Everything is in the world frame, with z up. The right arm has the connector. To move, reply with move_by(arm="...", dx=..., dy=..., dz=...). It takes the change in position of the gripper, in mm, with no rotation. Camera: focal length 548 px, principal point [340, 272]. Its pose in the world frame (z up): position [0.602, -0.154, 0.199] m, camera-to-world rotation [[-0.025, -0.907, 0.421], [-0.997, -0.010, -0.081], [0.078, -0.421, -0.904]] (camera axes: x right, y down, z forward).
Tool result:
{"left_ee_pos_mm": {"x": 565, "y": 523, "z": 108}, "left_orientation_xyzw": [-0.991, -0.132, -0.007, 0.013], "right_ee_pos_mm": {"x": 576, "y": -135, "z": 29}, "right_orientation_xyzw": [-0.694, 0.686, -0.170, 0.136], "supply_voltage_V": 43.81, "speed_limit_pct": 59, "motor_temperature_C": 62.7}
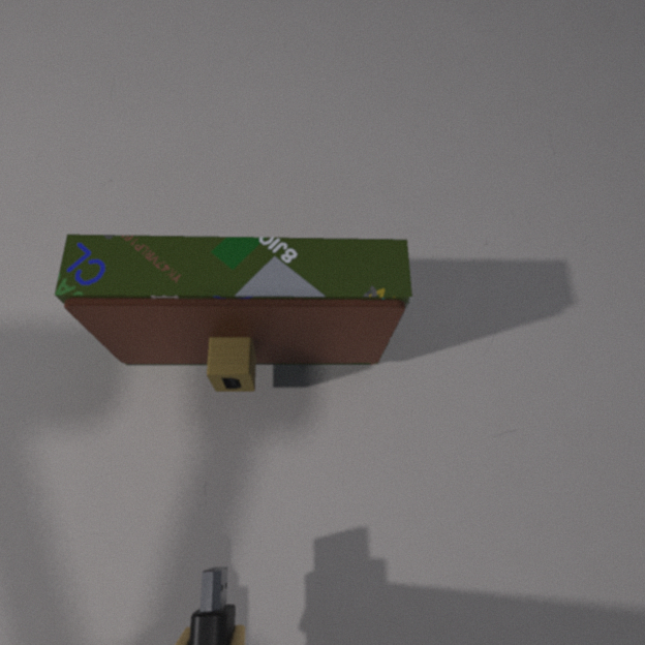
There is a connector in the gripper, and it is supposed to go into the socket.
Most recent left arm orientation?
[-0.991, -0.132, -0.007, 0.013]
